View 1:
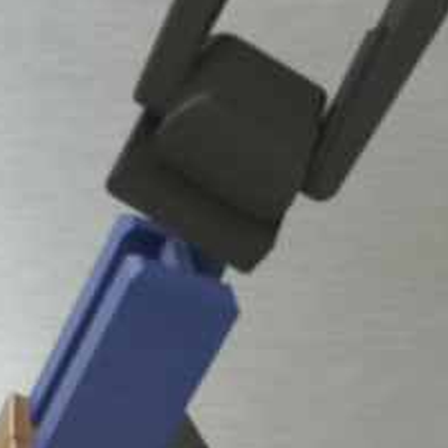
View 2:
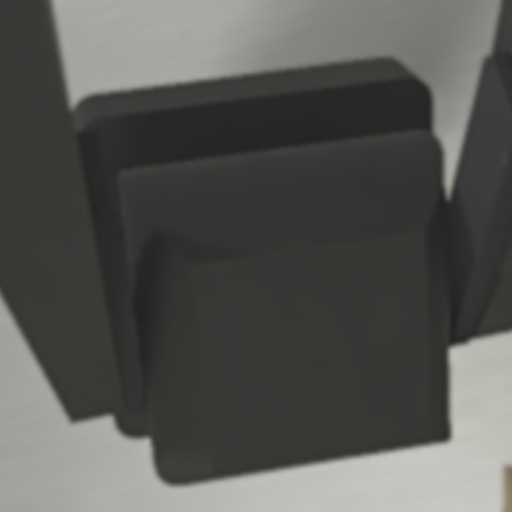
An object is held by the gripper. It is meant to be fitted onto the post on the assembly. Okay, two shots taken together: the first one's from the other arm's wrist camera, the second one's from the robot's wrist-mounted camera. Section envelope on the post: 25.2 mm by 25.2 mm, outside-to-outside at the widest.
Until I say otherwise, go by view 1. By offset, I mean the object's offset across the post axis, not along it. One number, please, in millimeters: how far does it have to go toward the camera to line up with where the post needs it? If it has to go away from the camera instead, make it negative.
+3.2 mm
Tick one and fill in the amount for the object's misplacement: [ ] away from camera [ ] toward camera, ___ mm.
Away from camera, 3.2 mm
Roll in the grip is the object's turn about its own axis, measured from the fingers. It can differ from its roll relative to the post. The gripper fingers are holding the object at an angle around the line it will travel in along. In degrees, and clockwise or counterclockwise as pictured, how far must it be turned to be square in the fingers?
3 degrees, counterclockwise
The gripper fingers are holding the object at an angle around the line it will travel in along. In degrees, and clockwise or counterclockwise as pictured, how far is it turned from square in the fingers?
3 degrees, clockwise
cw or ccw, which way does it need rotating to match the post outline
ccw
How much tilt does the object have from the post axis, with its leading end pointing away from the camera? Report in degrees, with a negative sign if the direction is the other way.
+20
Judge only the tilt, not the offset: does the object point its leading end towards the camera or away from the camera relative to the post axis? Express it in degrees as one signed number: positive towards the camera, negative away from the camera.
-20
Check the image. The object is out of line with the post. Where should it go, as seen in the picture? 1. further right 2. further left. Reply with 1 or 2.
1
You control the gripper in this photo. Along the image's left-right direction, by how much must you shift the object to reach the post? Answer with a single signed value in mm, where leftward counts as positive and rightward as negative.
-4.2 mm
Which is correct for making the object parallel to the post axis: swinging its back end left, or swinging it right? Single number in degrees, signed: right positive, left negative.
-8
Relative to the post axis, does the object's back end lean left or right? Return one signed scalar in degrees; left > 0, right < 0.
-8
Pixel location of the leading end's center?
(199, 178)
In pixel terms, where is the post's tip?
(182, 254)
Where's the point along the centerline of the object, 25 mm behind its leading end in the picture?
(256, 107)
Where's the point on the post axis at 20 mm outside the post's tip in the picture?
(222, 179)
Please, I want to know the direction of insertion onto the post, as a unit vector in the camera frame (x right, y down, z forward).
[-0.39, 0.83, 0.41]
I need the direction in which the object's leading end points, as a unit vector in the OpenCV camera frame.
[-0.39, 0.59, 0.70]
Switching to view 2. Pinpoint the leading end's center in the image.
(253, 233)
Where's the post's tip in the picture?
(284, 255)
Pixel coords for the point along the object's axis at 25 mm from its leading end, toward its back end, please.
(304, 332)
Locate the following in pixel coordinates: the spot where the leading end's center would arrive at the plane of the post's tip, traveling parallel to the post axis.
(247, 229)
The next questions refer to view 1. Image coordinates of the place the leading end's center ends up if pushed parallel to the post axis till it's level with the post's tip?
(167, 239)
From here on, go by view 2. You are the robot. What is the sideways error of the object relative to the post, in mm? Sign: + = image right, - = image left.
-4.3 mm
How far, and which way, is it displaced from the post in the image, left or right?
4.3 mm left
